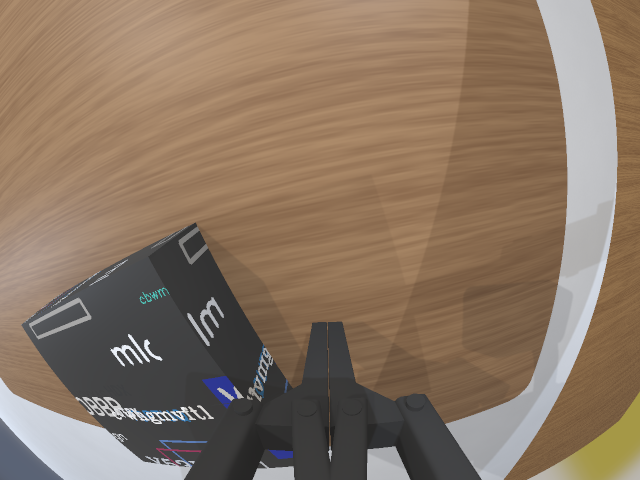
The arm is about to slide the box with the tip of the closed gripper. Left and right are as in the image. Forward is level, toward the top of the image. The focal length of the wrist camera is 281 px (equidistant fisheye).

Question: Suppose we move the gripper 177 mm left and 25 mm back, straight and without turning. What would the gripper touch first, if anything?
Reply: The box

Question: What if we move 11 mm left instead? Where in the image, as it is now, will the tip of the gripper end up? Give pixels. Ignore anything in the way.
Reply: [296, 336]
